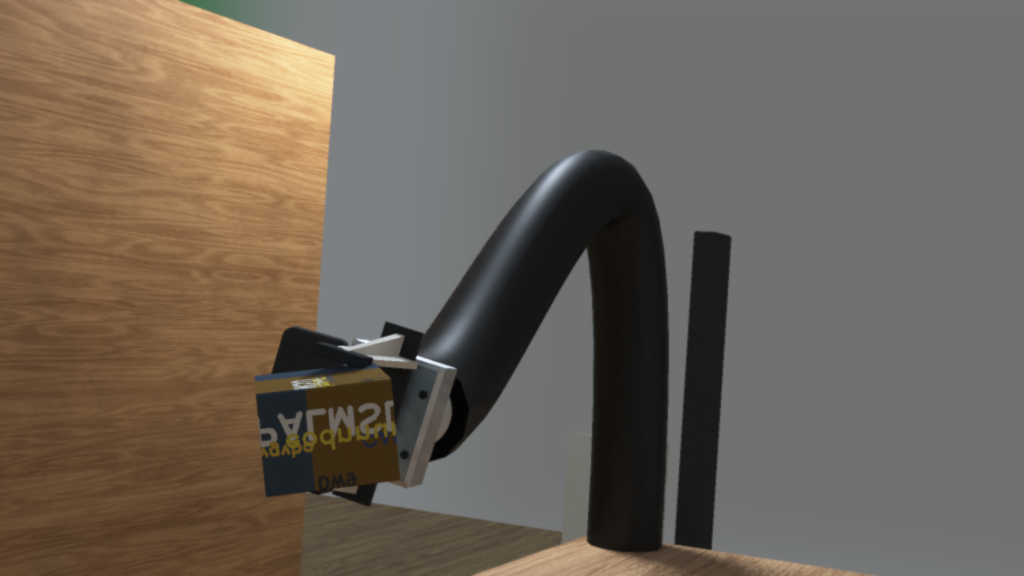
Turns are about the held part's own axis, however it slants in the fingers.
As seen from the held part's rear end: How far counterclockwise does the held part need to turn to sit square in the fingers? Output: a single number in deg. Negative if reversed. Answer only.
23
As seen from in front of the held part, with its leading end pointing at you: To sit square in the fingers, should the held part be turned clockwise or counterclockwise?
Clockwise
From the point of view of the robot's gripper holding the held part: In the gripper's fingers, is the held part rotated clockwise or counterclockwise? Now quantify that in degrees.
23° clockwise
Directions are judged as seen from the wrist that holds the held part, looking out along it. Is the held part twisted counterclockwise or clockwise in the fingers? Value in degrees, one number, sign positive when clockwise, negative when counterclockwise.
23
